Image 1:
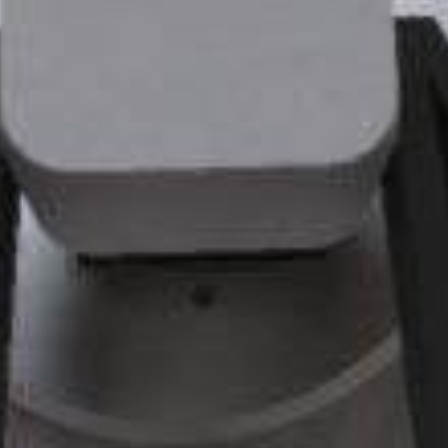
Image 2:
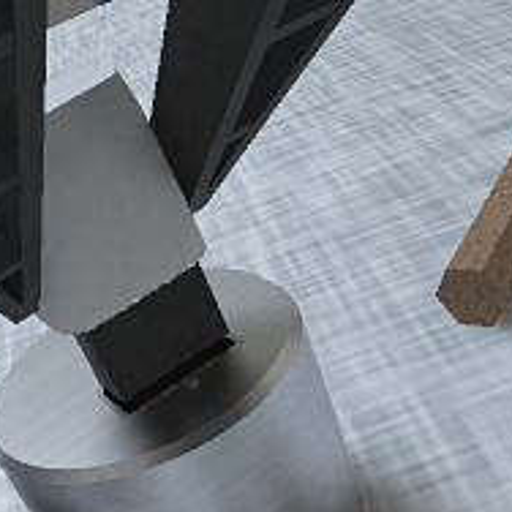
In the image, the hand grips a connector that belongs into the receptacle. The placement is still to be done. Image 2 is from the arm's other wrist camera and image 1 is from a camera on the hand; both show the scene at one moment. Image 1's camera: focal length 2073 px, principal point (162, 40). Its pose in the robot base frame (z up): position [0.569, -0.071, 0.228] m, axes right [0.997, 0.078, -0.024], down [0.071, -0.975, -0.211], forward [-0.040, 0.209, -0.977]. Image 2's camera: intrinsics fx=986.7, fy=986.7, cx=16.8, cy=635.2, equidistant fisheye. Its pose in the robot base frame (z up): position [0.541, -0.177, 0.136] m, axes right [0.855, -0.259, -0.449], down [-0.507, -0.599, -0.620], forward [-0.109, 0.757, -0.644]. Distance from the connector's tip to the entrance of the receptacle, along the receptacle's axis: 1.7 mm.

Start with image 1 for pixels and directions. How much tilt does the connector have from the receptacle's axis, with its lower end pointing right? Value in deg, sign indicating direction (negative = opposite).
0
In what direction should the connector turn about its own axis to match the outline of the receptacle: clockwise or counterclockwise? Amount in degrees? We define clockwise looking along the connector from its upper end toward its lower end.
0°
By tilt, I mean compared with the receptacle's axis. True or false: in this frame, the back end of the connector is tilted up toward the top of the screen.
True
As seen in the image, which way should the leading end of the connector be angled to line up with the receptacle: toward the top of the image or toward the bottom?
top
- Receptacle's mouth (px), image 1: (199, 175)
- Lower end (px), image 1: (199, 172)
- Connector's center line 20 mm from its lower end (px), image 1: (198, 118)
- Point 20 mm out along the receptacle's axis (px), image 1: (197, 134)
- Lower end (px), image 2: (156, 354)
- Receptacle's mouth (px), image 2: (161, 362)
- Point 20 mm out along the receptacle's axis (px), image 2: (109, 256)
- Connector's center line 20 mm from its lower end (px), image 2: (102, 245)
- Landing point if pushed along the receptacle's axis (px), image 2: (161, 362)
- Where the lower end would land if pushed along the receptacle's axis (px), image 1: (199, 175)
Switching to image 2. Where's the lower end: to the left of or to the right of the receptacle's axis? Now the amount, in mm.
0.0 mm
